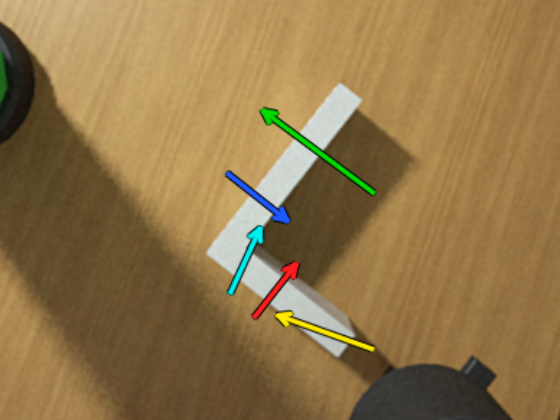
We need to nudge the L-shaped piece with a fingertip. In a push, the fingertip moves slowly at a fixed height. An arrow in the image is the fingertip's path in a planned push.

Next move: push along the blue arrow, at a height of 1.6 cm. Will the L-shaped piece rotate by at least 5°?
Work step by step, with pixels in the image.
The push goes from (228, 173) to (287, 220).
In the image, it goes mostly right.
The center of mass is at (286, 221).
The push's line passes through the center of mass.
Pushing right, through the center of mass, slides it with almost no turn.
Answer: No.
